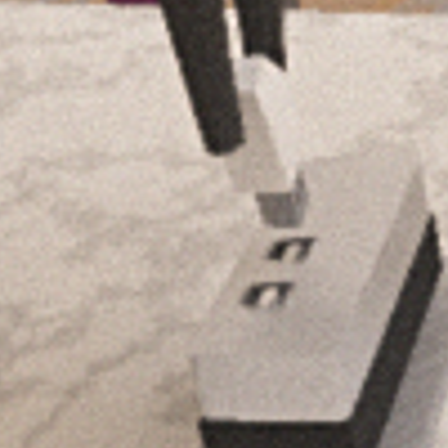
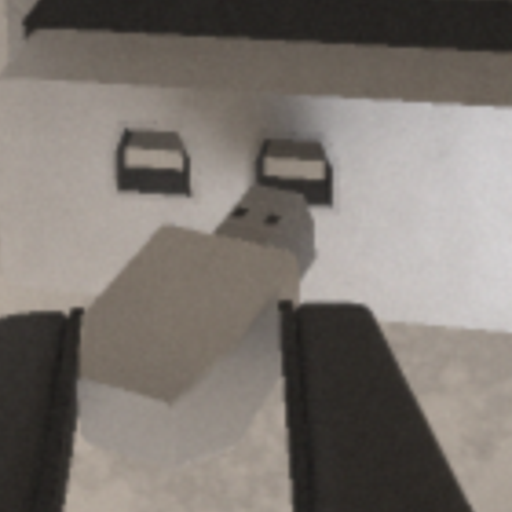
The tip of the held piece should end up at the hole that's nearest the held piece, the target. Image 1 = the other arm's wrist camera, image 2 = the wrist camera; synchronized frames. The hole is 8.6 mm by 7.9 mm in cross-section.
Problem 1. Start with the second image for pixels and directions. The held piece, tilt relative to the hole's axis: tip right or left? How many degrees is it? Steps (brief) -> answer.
Tip at [279, 218]
30 mm back along its center line: [142, 400]
If it were straight, that would be at [232, 411]
The difference has a component of 91.4 px left
At about 11.92 px/mm, that's 91.4 / 11.92 = 7.7 mm
Its rear end leans asin(7.7 / 30) = 15° that way, so its tip points right
So: right, 15 degrees

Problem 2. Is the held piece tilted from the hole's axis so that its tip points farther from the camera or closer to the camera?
closer

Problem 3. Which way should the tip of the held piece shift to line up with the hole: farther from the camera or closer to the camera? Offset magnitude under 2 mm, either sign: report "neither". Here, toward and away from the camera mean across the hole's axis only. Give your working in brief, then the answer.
The second image: tip at [279, 218], hole at [293, 172]
The first image: tip at [286, 214], hole at [290, 249]
Let g be the gap along the axis, d the offset away from the second image's camera, and s the offset to the right in the second image
s ≈ -0.3 mm
In the second image it looks 4.9 mm out along the axis: 0.51 g + 0.86 d = 4.9
In the first image it looks 6.6 mm out along the axis: 0.88 g - 0.27 d + 0.39 s = 6.6
Solving: g = 7.9 mm, d = 1.0 mm
So: neither

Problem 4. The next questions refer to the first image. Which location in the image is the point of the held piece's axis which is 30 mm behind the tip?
[245, 88]

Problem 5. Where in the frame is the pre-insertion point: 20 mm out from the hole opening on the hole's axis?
[269, 154]

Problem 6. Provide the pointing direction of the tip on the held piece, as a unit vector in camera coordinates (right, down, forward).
[0.19, 0.68, 0.71]

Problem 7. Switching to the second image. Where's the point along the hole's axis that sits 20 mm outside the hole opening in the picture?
[268, 277]

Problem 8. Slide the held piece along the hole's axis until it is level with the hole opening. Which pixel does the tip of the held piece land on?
[289, 179]

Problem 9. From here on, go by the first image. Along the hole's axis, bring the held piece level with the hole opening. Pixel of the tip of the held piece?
[294, 251]

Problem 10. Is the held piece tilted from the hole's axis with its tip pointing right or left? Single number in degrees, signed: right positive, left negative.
4

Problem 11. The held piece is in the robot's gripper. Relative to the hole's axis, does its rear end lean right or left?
left
